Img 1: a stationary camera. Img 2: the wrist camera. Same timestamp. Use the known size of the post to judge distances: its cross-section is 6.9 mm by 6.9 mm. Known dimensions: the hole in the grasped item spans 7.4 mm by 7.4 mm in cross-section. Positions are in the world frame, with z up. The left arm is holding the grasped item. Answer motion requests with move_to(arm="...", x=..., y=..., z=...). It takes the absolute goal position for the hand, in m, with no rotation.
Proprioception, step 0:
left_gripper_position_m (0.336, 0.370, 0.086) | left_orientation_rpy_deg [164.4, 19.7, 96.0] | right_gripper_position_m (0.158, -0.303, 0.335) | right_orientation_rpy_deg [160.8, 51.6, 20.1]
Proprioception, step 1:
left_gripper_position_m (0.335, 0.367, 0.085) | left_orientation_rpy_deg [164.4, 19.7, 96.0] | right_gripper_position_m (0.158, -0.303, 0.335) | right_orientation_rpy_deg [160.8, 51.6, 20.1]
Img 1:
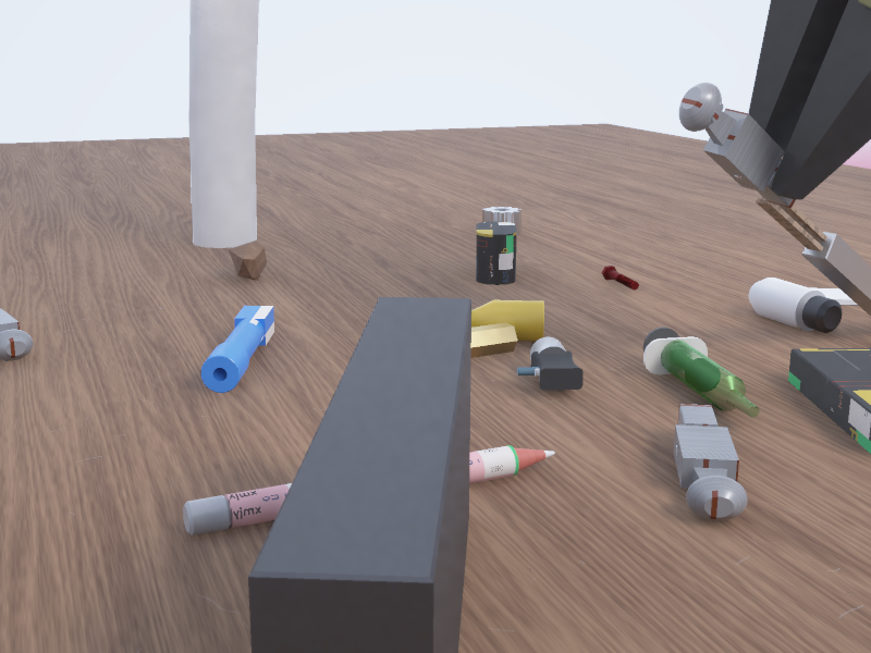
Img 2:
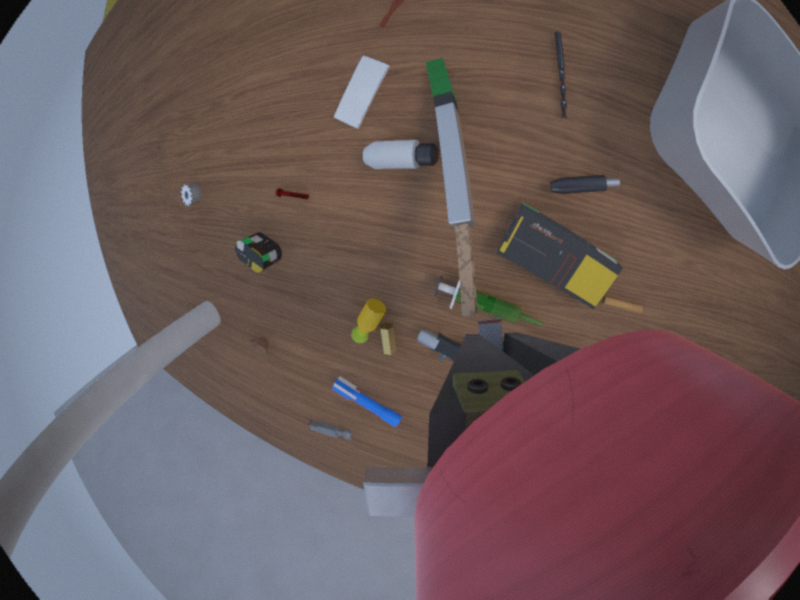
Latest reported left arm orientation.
[164.4, 19.7, 96.0]
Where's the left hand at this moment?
(0.335, 0.367, 0.085)
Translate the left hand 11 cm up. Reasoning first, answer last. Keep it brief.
Now at (0.335, 0.367, 0.085)
Move by (0.000, 0.000, 0.110)
x: 0.335 + 0.000 = 0.335
y: 0.367 + 0.000 = 0.367
z: 0.085 + 0.110 = 0.195
So: move_to(arm="left", x=0.335, y=0.367, z=0.195)
